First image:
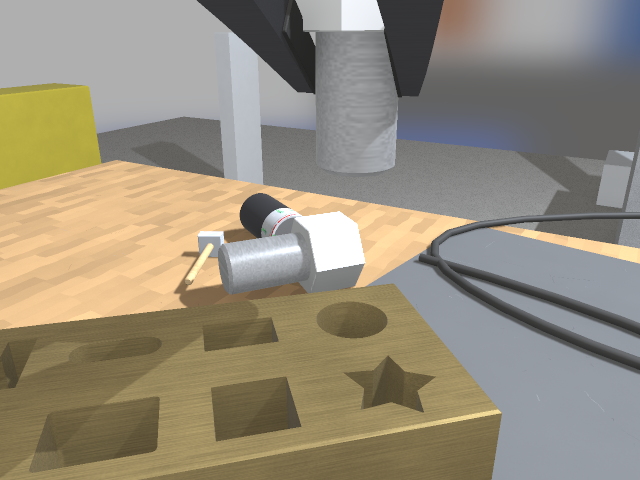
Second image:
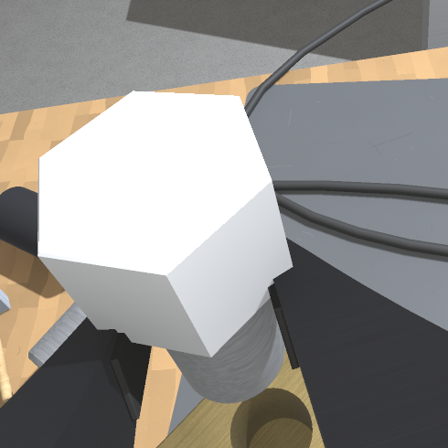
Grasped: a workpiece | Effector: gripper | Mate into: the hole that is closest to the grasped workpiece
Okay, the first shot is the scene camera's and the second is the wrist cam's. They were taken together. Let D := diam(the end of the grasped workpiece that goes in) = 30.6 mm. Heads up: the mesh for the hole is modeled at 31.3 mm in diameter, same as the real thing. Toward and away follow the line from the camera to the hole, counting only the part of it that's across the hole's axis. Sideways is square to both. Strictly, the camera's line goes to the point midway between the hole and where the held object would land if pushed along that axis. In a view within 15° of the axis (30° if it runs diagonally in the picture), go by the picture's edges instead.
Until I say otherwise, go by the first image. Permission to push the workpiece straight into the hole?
Yes. It's lined up and straight, so guide it straight in.
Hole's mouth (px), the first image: (351, 318)
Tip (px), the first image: (355, 167)
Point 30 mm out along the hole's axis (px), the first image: (353, 256)
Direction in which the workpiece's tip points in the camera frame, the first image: [0.00, 0.93, 0.38]
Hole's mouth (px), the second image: (270, 429)
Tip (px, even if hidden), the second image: (234, 352)
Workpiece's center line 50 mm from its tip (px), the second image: (189, 259)
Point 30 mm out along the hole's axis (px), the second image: (256, 400)
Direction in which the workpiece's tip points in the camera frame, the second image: [0.18, 0.67, 0.72]
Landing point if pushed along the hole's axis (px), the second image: (271, 429)
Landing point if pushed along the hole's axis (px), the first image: (351, 318)
